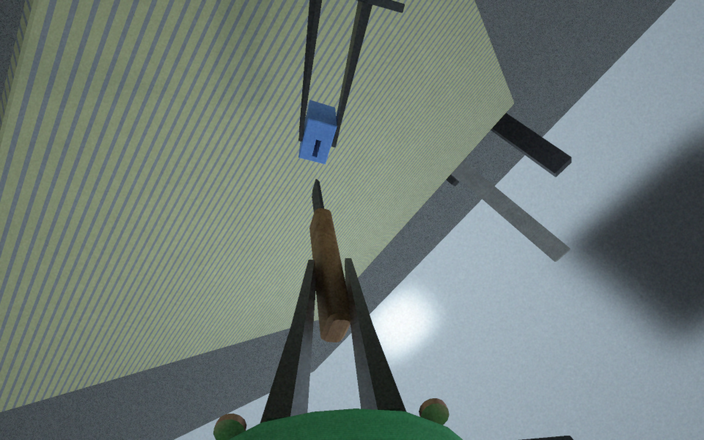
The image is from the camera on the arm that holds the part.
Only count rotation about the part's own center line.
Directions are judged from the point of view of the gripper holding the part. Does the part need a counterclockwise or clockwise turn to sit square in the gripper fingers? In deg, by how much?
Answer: Counterclockwise, 17 degrees
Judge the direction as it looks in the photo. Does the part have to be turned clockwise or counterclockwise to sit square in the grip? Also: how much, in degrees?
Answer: Counterclockwise, 17 degrees
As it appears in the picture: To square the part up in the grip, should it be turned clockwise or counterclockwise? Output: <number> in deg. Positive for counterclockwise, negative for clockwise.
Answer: 17
